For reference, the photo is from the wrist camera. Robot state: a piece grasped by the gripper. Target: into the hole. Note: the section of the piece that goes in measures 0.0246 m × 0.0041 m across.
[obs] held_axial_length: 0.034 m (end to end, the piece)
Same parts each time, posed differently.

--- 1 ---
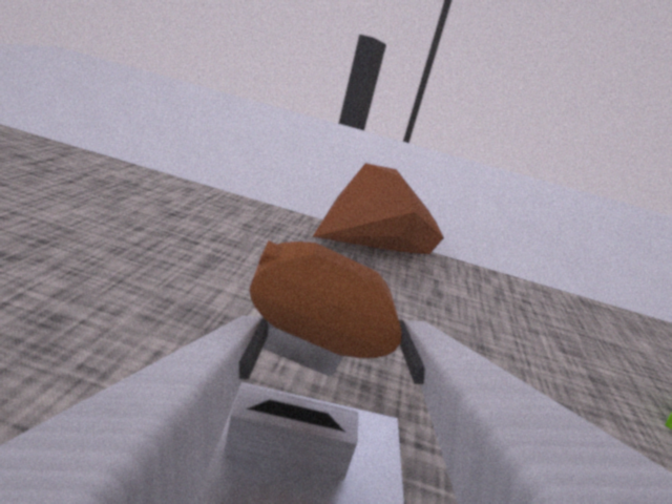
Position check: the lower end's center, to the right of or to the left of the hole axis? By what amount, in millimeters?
4.9 mm left

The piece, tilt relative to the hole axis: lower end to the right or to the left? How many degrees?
14° left
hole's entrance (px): [297, 413]
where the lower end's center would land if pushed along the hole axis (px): [288, 383]

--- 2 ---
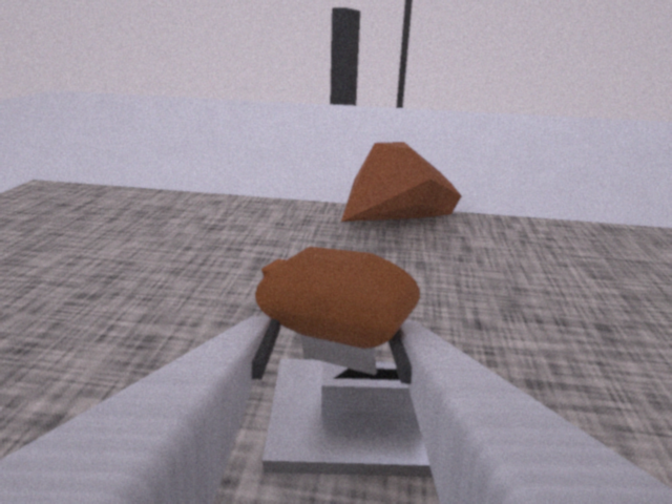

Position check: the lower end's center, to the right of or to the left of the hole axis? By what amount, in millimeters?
10.7 mm left

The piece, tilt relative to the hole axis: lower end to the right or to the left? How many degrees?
7° right
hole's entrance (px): [374, 373]
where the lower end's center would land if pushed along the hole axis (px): [340, 400]

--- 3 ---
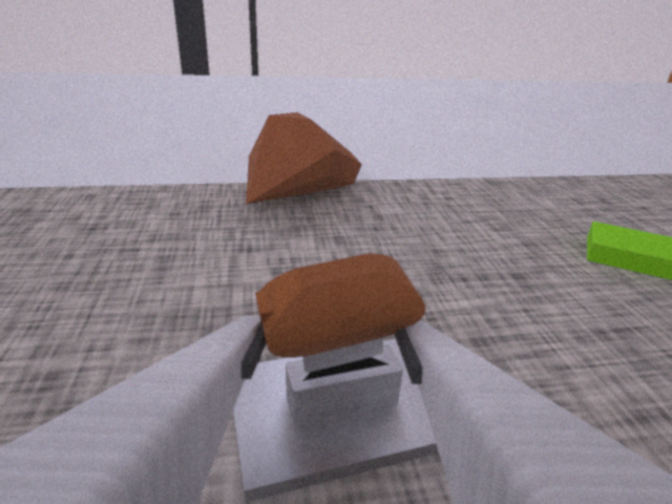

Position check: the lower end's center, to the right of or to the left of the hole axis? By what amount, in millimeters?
0.8 mm left

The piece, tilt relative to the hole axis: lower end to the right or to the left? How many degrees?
5° right
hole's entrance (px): [344, 366]
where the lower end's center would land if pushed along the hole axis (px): [341, 371]
